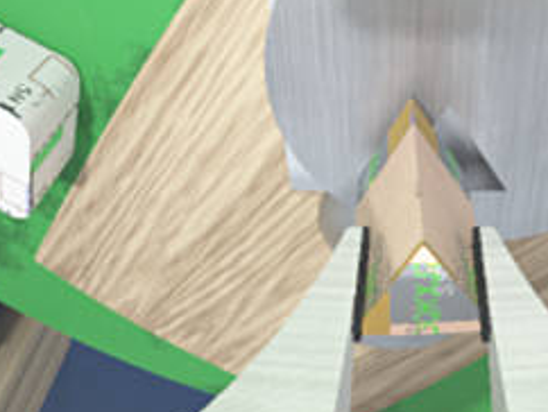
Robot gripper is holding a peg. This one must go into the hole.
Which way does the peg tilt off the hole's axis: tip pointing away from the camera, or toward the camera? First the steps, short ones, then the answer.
Tip at (411, 151)
50 mm back along its center line: (423, 301)
If it were straight, that would be at (403, 316)
The difference has a component of 14.0 px toward the camera
At about 3.03 px/mm, that's 14.0 / 3.03 = 4.6 mm
Its back end leans asin(4.6 / 50) = 5° that way, so its tip points away from the camera
Final answer: away
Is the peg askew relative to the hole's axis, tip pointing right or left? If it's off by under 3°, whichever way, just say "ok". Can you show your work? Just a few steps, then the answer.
Tip at (411, 151)
50 mm back along its center line: (423, 301)
If it were straight, that would be at (403, 316)
The difference has a component of 19.3 px right
At about 5.5 px/mm, that's 19.3 / 5.5 = 3.5 mm
Its back end leans asin(3.5 / 50) = 4° that way, so its tip points left
Final answer: left
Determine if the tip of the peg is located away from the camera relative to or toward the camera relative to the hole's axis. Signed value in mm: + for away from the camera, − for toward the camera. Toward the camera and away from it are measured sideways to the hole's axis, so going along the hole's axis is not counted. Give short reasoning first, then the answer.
Tip at (411, 151), hole at (446, 164)
Gap along the axis ≈ 3.7 mm
Pushed straight in, it lands at (412, 142)
Its miss has a component of 21.5 px toward the camera
Scale that way ≈ 2.96 px/mm
Offset = 21.5 / 2.96 = 7.3 mm
Final answer: -7.3
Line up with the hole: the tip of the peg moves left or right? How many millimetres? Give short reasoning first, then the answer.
Tip at (411, 151), hole at (446, 164)
Gap along the axis ≈ 3.7 mm
Pushed straight in, it lands at (412, 142)
Its miss has a component of 34.7 px left
Scale that way ≈ 3.92 px/mm
Offset = 34.7 / 3.92 = 8.9 mm
Final answer: right, 8.9 mm
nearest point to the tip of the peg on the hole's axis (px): (447, 173)
